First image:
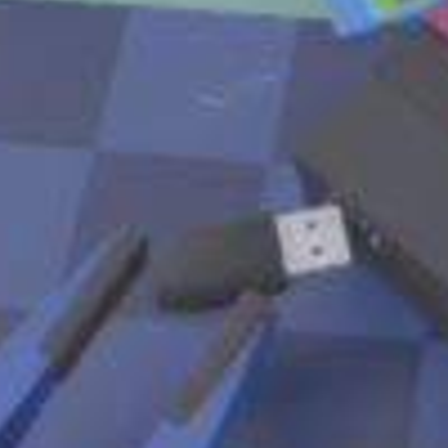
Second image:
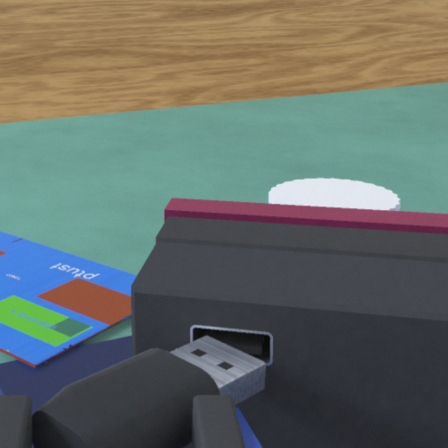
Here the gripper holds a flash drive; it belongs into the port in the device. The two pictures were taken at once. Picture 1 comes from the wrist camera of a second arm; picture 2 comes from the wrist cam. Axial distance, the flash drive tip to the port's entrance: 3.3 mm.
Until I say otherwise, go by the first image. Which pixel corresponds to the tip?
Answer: x=346, y=237

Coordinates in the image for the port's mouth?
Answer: x=354, y=219

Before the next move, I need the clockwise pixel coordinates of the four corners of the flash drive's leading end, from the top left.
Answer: x=338, y=203, x=351, y=260, x=353, y=270, x=340, y=215

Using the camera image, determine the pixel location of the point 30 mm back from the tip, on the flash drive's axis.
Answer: x=183, y=272

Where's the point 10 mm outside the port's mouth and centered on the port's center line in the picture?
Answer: x=315, y=255

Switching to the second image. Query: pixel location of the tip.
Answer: x=235, y=361

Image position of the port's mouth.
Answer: x=231, y=345

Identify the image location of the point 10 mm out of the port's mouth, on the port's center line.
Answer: x=223, y=376

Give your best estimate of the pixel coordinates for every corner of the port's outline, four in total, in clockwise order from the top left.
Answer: x=192, y=326, x=270, y=334, x=270, y=363, x=192, y=355

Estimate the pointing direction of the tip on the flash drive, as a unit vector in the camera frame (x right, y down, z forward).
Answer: [0.74, -0.10, 0.66]

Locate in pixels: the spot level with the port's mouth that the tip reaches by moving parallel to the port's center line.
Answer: x=237, y=351

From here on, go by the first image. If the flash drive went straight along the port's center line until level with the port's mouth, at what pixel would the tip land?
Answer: x=358, y=225

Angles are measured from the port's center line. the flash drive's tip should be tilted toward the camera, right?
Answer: no

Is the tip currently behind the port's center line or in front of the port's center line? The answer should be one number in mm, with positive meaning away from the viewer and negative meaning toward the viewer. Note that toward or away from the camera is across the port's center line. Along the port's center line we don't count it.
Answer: 0

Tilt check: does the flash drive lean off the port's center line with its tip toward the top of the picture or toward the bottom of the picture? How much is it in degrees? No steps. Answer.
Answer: Down, 30.2°

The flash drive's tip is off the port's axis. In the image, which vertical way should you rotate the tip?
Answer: Up

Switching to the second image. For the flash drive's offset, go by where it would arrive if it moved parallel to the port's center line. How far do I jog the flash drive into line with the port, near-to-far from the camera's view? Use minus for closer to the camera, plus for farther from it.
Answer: -1 mm
